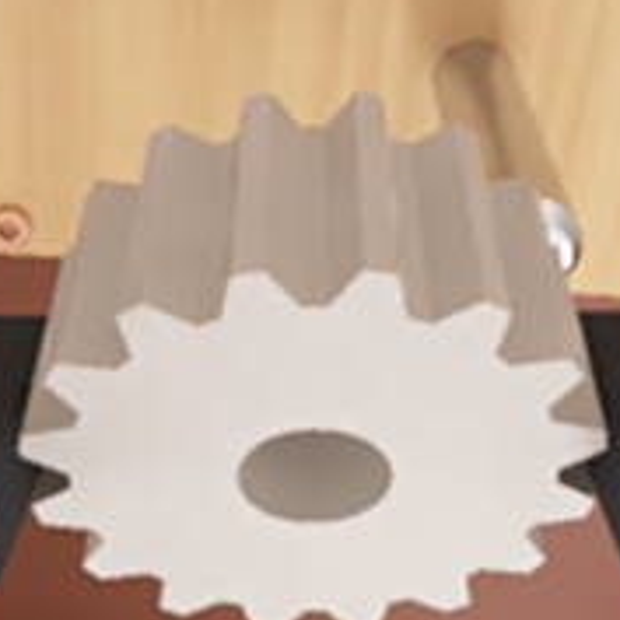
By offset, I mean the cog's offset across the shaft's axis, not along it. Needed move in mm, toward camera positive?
-4.0 mm

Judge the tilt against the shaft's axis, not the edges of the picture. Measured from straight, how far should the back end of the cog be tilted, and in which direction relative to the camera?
11°, toward the camera

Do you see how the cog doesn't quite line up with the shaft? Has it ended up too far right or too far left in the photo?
It's ended up too far left.

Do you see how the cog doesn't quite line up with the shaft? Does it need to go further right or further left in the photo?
It needs to go further right.

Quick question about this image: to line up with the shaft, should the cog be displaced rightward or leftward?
It should be displaced rightward.

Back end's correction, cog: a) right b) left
a

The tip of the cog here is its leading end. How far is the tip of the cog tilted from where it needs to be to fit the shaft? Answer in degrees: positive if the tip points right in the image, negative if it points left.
+2°

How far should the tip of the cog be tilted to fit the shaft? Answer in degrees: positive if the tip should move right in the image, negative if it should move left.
-2°
